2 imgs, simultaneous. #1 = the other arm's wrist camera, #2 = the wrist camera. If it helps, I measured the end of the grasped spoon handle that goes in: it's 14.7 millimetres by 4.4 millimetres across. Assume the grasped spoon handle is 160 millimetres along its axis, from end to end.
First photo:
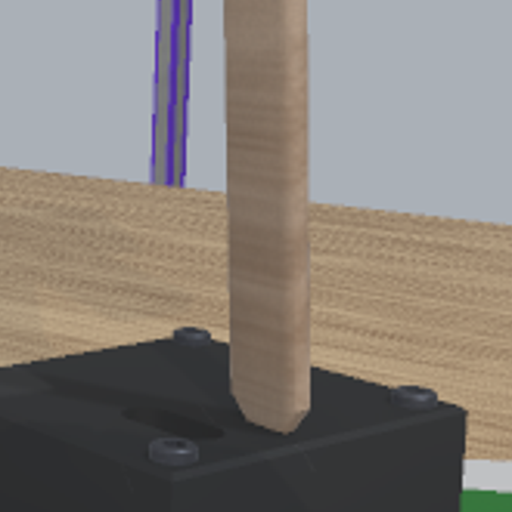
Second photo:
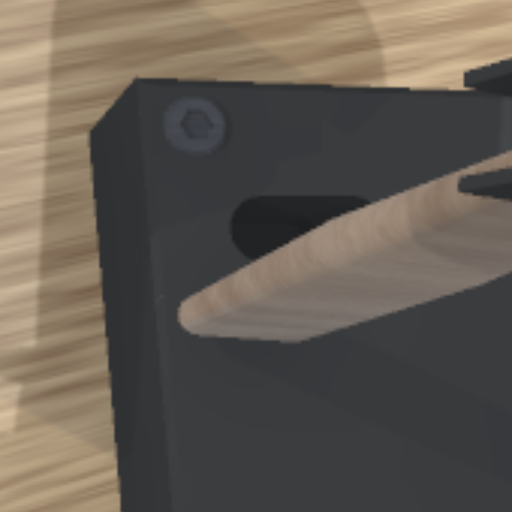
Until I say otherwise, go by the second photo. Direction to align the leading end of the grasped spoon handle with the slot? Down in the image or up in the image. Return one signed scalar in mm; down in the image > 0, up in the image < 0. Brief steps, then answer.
Leading end at (239, 322), slot at (309, 228)
Gap along the axis ≈ 0.3 mm
Pushed straight in, it lands at (238, 322)
Its miss has a component of 96.3 px down in the image
Scale that way ≈ 8.61 px/mm
Offset = 96.3 / 8.61 = 11.2 mm
Final answer: -11.2

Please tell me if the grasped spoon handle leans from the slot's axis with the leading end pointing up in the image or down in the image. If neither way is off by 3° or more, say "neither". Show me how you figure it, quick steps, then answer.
Leading end at (239, 322)
50 mm back along its center line: (376, 266)
If it were straight, that would be at (365, 304)
The difference has a component of 38.4 px up in the image
At about 11.77 px/mm, that's 38.4 / 11.77 = 3.3 mm
Its tail end leans asin(3.3 / 50) = 4° that way, so its leading end points down in the image
Final answer: down

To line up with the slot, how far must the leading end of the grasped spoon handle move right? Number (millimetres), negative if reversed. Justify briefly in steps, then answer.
Leading end at (239, 322), slot at (309, 228)
Gap along the axis ≈ 0.3 mm
Pushed straight in, it lands at (238, 322)
Its miss has a component of 72.0 px left
Scale that way ≈ 8.83 px/mm
Offset = 72.0 / 8.83 = 8.2 mm
Final answer: 8.2

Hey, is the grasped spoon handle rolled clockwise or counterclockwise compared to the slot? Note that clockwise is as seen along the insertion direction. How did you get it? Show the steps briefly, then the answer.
Across its leading end, its midline runs from (238, 333) to (239, 310)
Matched to the slot, that would run from (240, 333) to (238, 310)
So it's rolled about 7° clockwise
Final answer: clockwise

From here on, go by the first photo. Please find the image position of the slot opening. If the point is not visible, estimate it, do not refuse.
(172, 423)

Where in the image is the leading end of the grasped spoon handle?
(270, 424)

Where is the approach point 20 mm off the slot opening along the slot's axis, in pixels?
(177, 289)

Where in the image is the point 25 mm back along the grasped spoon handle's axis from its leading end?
(267, 256)

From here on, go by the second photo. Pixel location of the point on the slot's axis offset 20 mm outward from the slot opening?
(358, 212)

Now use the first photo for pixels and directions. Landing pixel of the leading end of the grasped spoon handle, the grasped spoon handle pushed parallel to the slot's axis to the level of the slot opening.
(270, 426)

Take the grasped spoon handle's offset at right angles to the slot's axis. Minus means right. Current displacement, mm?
-13.7 mm

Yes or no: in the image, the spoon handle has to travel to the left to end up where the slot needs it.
Yes

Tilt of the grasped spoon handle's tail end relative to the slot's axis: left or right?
left
